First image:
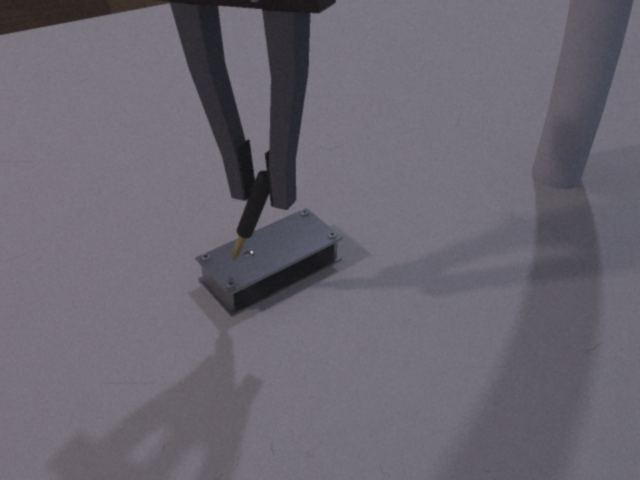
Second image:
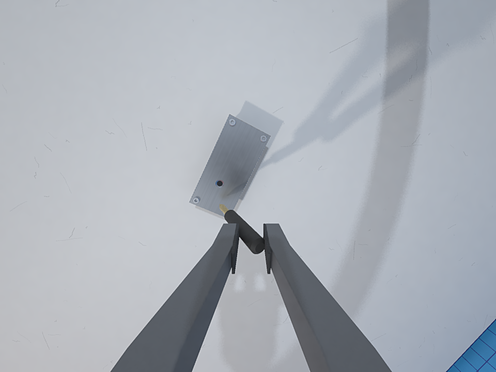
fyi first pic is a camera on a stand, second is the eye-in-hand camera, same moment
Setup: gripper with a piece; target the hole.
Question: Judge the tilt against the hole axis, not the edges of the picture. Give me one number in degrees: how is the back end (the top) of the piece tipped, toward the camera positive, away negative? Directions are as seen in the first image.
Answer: +12°
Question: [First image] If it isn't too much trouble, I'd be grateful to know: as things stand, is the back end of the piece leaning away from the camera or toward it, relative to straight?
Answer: Toward
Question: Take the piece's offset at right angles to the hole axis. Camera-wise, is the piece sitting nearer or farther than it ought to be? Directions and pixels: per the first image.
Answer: nearer
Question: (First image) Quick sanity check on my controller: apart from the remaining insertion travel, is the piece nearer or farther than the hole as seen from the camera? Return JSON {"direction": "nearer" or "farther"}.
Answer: {"direction": "nearer"}
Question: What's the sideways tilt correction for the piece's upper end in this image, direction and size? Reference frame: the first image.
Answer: Left, 17°
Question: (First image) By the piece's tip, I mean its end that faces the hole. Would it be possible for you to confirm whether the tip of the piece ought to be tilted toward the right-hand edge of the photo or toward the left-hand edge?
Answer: It ought to be tilted toward the right-hand edge.
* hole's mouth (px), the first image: (248, 254)
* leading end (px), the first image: (233, 260)
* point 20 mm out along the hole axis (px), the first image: (246, 232)
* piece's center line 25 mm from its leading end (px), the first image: (242, 237)
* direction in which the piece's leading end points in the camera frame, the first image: [-0.34, 0.62, 0.71]
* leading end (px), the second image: (219, 204)
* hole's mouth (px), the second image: (219, 183)
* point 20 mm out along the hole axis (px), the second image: (218, 189)
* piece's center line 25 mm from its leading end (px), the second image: (228, 213)
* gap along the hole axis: 8.8 mm
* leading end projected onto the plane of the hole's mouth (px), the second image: (220, 201)
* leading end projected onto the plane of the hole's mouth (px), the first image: (234, 270)
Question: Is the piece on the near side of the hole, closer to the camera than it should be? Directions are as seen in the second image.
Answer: No
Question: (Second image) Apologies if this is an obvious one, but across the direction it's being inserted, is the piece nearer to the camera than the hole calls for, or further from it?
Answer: further
